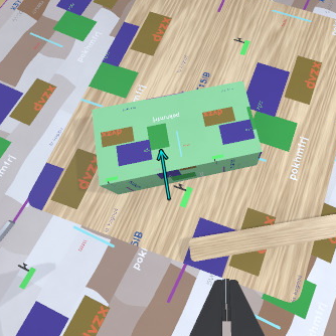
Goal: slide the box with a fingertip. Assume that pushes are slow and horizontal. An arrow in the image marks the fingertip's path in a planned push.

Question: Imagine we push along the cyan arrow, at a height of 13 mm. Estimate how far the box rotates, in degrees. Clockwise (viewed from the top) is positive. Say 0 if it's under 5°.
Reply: 19
